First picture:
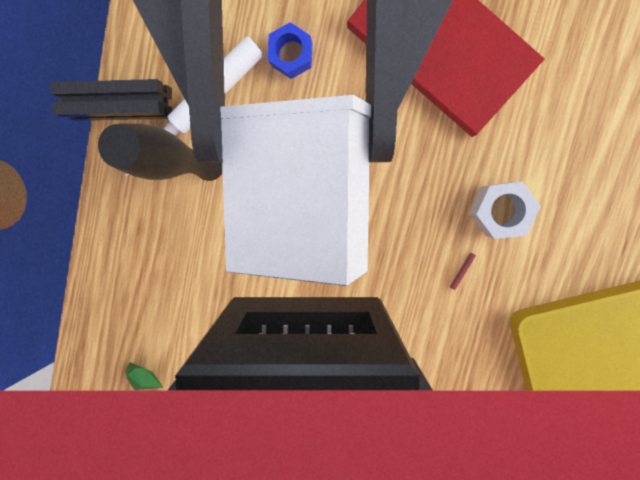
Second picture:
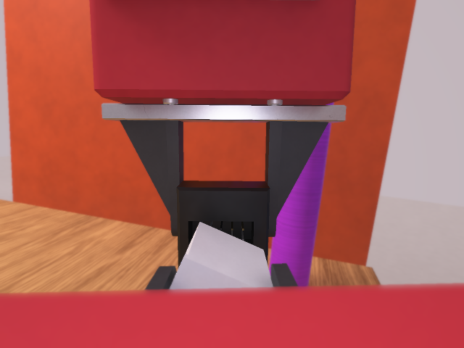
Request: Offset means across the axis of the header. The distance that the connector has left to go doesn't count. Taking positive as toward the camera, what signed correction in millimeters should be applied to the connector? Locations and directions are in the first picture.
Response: +1.5 mm
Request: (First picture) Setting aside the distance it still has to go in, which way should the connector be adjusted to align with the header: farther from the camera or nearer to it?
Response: Nearer
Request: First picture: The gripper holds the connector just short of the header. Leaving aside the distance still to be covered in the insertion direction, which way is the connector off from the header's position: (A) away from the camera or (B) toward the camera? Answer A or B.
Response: A
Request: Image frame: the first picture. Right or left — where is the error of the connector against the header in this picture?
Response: Left
